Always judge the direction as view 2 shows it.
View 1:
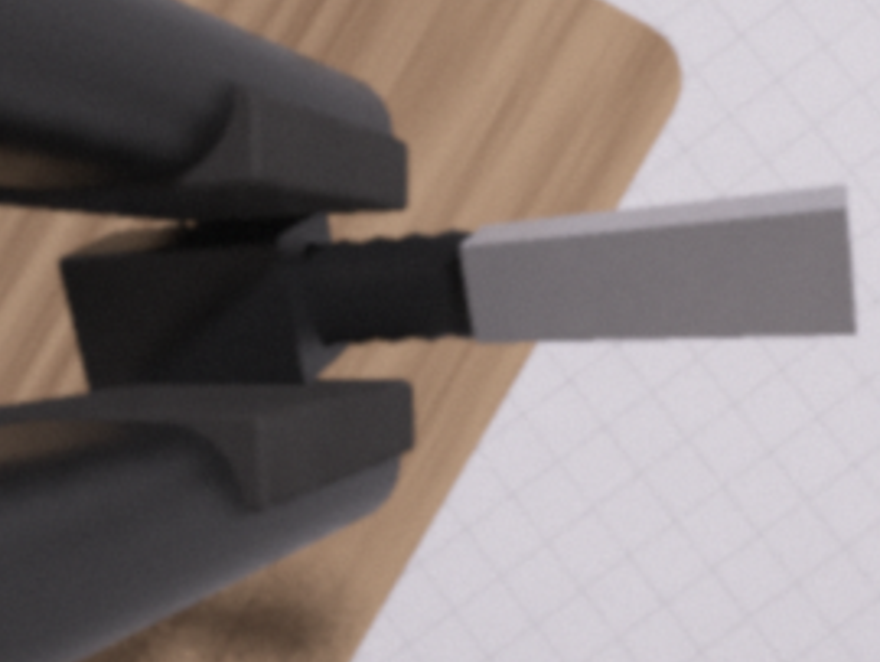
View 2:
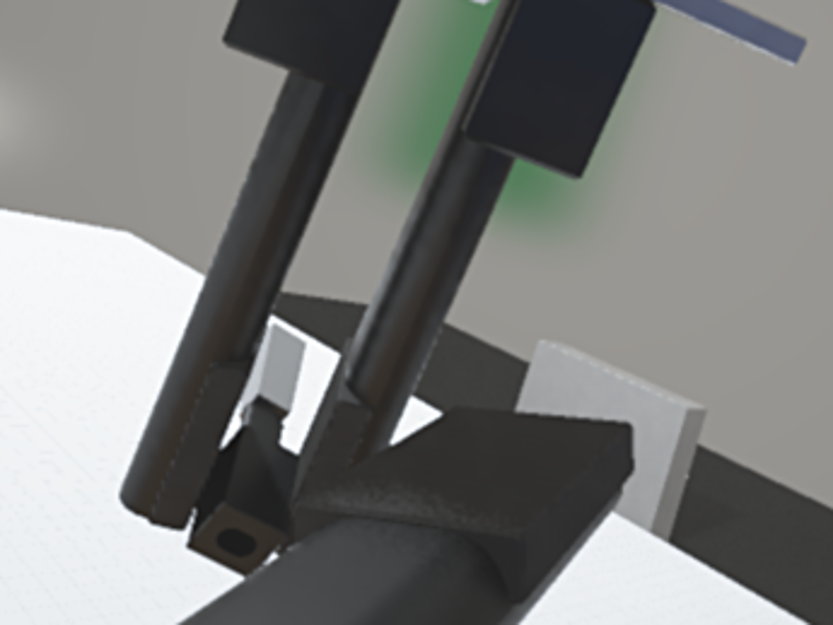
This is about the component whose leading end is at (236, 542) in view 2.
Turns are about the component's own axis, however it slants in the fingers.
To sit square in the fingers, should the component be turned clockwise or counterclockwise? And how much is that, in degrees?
Counterclockwise, 17 degrees
